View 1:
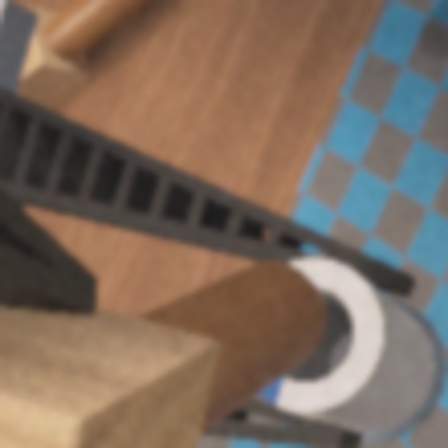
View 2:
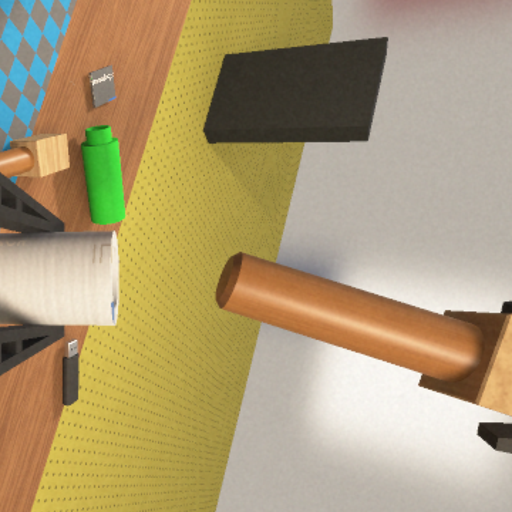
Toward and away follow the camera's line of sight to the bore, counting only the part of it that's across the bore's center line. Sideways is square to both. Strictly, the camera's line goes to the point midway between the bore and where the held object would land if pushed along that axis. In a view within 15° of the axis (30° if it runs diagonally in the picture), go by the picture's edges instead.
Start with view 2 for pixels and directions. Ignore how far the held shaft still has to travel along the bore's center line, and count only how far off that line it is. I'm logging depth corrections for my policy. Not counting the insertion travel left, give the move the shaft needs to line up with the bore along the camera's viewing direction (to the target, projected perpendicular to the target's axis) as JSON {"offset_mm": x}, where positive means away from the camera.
{"offset_mm": -3.4}
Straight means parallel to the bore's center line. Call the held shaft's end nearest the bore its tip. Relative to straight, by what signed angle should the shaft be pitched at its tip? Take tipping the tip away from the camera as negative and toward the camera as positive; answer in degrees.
-4°
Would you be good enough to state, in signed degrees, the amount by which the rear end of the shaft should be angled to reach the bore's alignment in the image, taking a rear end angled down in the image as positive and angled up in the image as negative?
-18°
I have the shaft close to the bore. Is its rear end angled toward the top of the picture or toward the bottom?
Bottom
